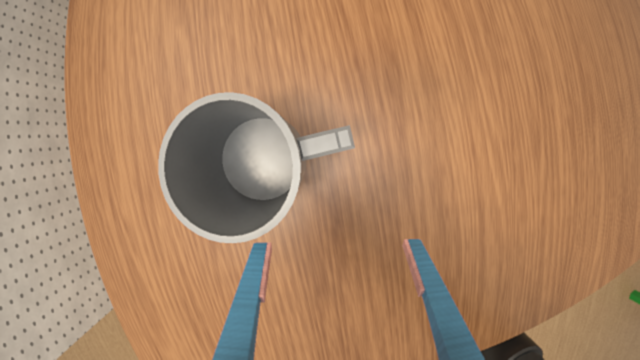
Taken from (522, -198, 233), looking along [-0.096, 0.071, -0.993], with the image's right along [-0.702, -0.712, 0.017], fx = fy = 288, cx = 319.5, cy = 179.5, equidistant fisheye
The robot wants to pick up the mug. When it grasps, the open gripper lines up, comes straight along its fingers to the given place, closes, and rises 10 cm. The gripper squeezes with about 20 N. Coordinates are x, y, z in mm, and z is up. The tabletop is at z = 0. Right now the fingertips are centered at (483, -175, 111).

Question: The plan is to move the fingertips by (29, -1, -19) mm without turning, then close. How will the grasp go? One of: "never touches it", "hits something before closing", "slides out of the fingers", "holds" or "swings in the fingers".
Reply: holds
